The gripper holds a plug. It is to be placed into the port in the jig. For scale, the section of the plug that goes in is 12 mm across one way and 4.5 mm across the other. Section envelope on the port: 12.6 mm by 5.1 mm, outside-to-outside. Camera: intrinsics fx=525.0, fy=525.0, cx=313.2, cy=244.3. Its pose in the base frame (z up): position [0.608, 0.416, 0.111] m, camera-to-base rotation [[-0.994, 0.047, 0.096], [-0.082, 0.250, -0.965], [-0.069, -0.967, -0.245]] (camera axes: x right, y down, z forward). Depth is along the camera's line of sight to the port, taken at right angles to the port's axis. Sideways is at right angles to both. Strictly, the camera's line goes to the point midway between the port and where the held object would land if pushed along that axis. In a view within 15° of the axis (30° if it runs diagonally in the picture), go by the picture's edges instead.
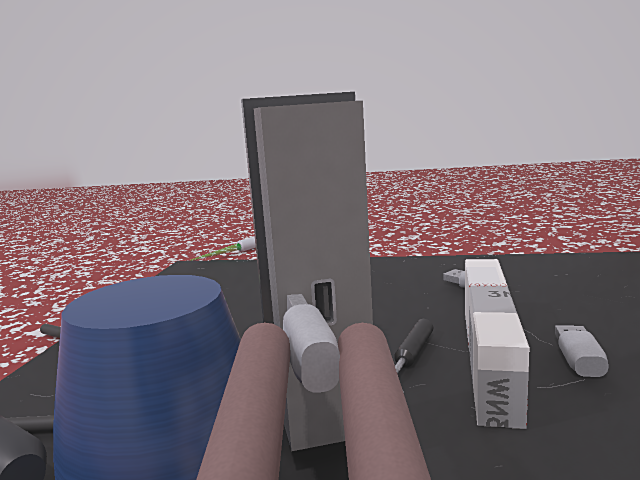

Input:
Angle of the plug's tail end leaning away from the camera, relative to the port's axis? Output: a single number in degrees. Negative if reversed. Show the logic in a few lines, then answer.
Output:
If it were straight, the plug would be seen about 23° from end-on
It's seen about 22° from end-on
Its tail end leans 23 - 22 = 1° towards the camera, so its tip points away from the camera
Final answer: -1
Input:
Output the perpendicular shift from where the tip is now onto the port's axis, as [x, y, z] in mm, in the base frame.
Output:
[-8.5, -2.6, 2.0]
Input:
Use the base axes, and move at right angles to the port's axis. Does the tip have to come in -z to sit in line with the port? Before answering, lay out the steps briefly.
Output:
Move right ≈ 8.9 mm, along [-0.87, -0.26, 0.42]
Move away from the camera ≈ 1.9 mm, along [-0.40, -0.12, -0.91]
z: 8.9 × 0.42 + 1.9 × -0.91 = 2.0 mm
Final answer: no
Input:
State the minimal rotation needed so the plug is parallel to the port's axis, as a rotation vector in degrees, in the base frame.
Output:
[-1, 0, 1]
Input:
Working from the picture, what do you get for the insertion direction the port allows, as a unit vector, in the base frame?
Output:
[0.29, -0.96, 0.00]
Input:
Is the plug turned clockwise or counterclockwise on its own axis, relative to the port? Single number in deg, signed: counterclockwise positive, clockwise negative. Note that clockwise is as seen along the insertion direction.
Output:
-4
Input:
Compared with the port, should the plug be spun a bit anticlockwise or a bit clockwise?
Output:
anticlockwise
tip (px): (294, 314)
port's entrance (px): (324, 303)
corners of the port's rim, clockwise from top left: (314, 283), (331, 281), (333, 321), (317, 324)
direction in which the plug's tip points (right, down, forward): [-0.20, -0.21, 0.96]
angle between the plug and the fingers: 12 degrees
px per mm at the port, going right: 3.4
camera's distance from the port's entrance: 15.4 cm
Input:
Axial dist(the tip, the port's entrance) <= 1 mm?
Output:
yes
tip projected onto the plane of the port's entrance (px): (294, 313)
